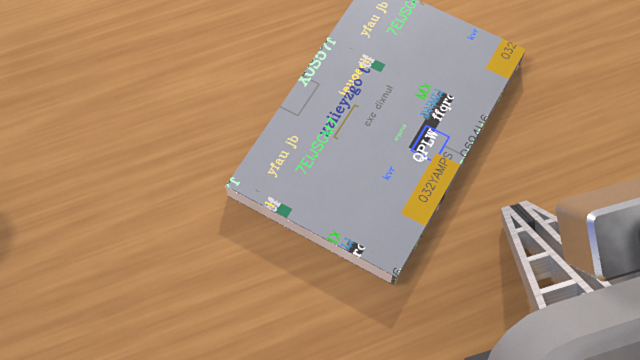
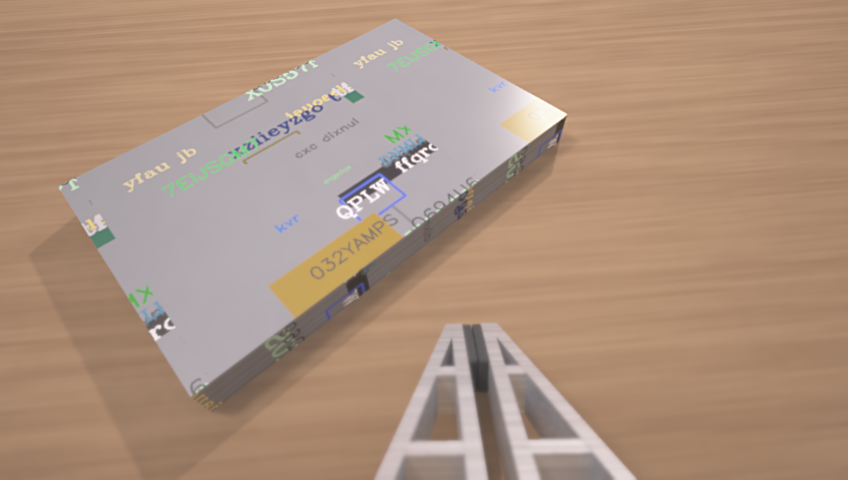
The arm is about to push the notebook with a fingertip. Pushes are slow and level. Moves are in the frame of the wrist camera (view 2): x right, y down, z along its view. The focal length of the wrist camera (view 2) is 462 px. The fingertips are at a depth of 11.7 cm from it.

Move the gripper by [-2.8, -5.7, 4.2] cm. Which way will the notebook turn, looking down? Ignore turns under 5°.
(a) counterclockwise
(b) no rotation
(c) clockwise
a

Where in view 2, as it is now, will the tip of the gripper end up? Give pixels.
[378, 147]

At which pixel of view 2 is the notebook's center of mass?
[328, 161]

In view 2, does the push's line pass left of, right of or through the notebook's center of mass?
Right of it
